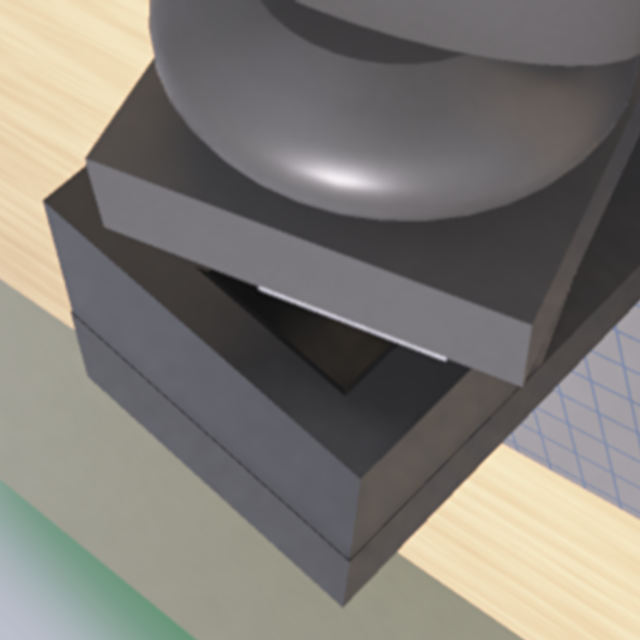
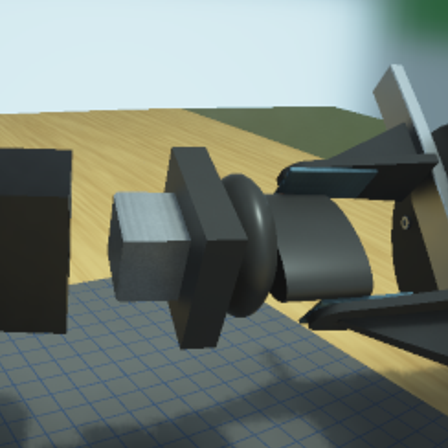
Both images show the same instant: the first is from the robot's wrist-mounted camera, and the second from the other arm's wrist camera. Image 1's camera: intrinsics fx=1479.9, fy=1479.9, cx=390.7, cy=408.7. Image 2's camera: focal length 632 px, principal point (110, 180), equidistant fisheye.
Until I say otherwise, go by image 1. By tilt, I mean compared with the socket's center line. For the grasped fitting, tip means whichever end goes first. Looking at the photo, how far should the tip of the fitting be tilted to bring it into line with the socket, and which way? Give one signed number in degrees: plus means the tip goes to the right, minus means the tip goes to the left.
-4°

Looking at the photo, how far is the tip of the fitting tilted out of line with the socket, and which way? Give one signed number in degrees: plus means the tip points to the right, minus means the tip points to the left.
4°

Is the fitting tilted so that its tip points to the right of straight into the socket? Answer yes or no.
yes

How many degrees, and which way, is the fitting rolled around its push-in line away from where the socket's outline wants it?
18° counterclockwise.

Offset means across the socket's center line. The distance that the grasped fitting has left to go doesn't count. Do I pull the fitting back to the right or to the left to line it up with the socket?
left

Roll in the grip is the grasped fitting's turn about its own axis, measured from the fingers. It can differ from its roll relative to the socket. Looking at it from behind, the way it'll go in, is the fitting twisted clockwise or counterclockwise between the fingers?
clockwise

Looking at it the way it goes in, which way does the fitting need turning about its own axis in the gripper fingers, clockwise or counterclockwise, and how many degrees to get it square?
24° counterclockwise

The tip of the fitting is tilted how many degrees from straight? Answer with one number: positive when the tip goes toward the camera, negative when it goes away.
+4°

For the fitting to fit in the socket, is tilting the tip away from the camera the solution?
Yes

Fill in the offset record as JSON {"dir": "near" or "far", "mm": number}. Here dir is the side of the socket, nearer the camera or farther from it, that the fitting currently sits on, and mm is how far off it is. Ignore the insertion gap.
{"dir": "near", "mm": 5}
